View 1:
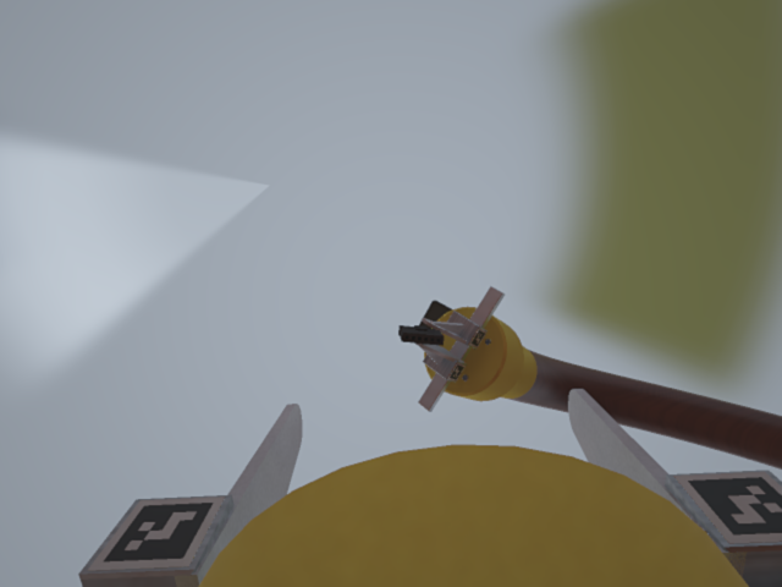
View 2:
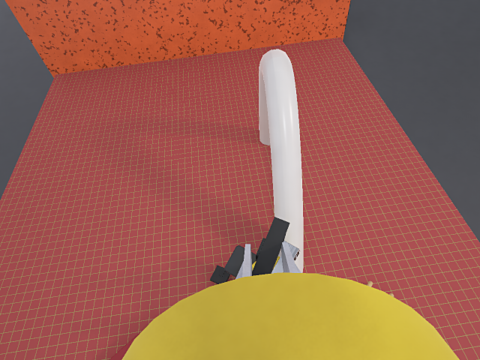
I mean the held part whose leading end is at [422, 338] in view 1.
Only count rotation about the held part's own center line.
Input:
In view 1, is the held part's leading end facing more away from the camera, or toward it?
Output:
toward
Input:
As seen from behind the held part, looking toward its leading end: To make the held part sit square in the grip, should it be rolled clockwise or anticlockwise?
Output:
anticlockwise
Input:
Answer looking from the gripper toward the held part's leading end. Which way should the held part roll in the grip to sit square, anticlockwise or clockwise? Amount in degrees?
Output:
anticlockwise, 26°
